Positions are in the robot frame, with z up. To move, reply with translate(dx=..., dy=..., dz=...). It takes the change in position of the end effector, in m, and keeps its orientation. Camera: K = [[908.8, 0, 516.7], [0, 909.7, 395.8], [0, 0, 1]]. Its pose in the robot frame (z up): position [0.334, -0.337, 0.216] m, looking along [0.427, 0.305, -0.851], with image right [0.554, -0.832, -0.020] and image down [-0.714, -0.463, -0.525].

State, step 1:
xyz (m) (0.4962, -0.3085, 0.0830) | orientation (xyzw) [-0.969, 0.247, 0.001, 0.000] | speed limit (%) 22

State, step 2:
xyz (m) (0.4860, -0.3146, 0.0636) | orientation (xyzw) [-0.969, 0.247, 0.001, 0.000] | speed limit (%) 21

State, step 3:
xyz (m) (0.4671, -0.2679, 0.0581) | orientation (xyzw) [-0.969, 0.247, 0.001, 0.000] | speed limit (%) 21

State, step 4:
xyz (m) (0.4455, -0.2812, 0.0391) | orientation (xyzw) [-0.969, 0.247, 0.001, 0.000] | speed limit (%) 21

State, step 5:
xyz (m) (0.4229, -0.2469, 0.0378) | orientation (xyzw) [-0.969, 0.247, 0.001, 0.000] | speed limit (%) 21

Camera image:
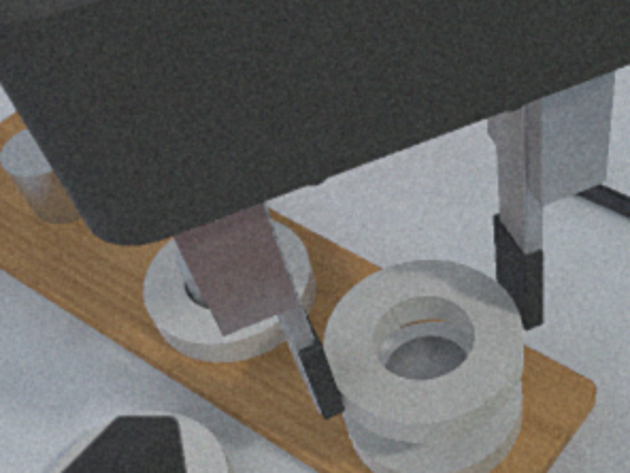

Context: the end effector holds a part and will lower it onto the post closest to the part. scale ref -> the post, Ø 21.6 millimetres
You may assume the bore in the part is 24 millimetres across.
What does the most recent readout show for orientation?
[-0.969, 0.247, 0.001, 0.000]

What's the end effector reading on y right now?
-0.2469 m

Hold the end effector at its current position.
translate(dx=0.0000, dy=0.0000, dz=0.0000)

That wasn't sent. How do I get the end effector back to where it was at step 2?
translate(dx=0.0631, dy=-0.0677, dz=0.0258)
